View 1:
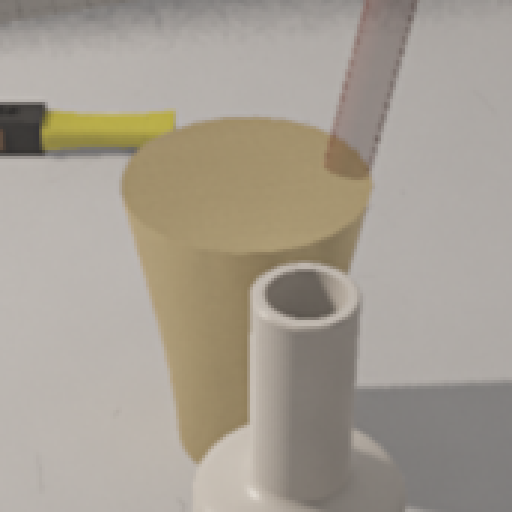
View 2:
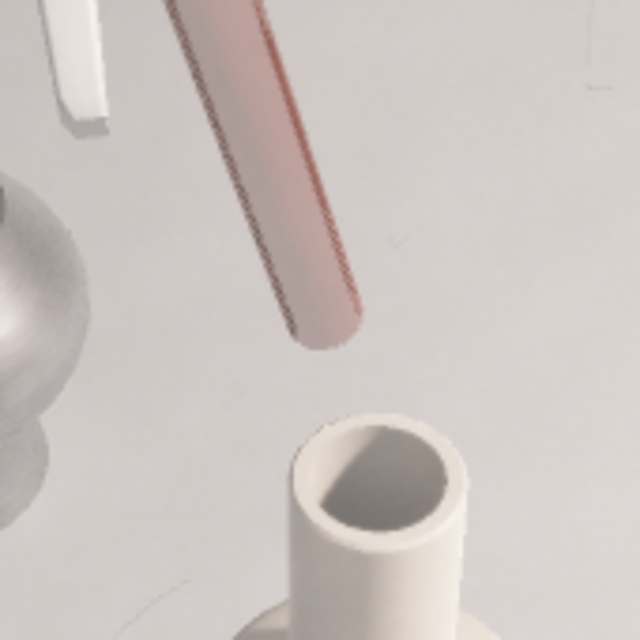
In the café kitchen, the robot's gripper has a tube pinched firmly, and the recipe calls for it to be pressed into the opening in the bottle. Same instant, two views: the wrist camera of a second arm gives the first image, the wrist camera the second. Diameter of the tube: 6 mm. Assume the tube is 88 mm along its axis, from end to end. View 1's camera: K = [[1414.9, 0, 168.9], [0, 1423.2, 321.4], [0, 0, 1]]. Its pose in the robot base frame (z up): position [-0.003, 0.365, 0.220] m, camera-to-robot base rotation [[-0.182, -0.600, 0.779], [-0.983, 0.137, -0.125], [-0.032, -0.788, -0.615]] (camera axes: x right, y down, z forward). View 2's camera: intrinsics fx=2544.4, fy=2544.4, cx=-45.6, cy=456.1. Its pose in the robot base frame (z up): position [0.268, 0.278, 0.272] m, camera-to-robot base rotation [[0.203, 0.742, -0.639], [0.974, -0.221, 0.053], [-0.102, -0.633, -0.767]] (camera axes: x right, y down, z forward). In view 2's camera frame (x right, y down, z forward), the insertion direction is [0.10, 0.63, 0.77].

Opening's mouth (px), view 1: (306, 294)
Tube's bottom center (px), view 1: (346, 168)
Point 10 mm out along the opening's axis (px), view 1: (308, 231)
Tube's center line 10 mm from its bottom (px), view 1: (367, 93)
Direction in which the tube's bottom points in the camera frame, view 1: [-0.18, 0.86, 0.48]
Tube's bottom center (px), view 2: (325, 317)
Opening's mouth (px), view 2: (377, 478)
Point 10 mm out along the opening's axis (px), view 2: (381, 399)
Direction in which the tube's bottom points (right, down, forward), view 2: [0.31, 0.48, 0.82]
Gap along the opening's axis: 20 mm
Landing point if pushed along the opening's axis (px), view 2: (322, 477)
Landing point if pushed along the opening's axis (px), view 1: (340, 296)
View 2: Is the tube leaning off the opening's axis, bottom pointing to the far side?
Yes
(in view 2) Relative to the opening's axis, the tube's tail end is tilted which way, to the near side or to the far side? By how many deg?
10° to the near side
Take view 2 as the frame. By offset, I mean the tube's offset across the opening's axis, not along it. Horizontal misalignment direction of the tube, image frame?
left
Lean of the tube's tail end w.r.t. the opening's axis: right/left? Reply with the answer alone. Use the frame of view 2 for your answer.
Left
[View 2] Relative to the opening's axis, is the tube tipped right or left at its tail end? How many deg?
11° left
